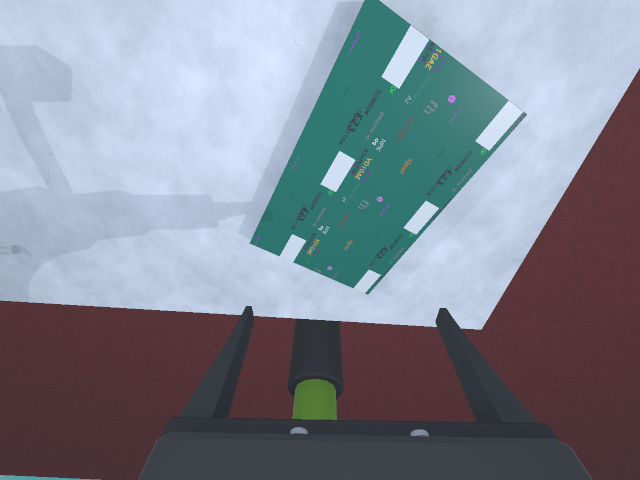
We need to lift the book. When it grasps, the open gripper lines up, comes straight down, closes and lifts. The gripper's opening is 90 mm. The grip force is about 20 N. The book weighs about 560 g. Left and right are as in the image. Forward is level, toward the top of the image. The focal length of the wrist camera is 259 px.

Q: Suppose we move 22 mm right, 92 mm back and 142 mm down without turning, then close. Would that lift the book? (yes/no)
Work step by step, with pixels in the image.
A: Open fingertips: (312, 273) and (391, 274)
Their height above the table: 11 mm
Way in: clear.
The fingers overlap it by 13 mm from their tips.
They meet a corner or a slope.
That's too steep for friction to hold.
Answer: no
